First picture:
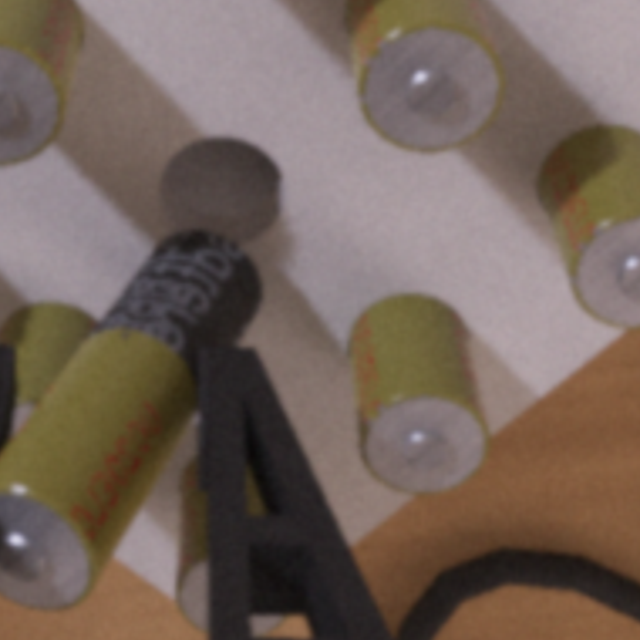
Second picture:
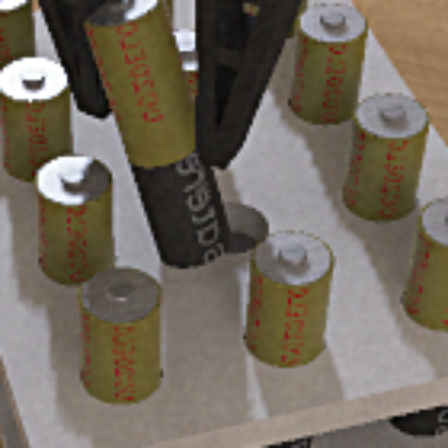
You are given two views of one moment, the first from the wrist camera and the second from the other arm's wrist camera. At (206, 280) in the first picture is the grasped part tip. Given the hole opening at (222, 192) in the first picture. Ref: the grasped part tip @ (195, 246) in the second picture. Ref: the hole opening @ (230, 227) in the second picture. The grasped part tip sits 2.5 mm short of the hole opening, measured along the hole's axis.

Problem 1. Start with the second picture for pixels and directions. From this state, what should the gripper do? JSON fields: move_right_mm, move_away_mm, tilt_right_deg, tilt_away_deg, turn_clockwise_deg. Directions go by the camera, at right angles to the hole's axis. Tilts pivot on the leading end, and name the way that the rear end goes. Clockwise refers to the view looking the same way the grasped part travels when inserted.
{"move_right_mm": 6.5, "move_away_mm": 8.5, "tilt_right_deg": 16, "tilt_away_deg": -9, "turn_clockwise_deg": 0}
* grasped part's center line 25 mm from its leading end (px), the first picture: (126, 399)
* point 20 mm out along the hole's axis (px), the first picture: (219, 285)
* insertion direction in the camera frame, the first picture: [0.06, -0.45, 0.89]
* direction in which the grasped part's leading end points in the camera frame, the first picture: [0.37, -0.42, 0.83]
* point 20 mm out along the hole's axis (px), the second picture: (235, 145)
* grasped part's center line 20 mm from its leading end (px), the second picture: (168, 156)
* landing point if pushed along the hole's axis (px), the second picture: (195, 256)
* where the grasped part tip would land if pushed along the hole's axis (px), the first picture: (206, 269)
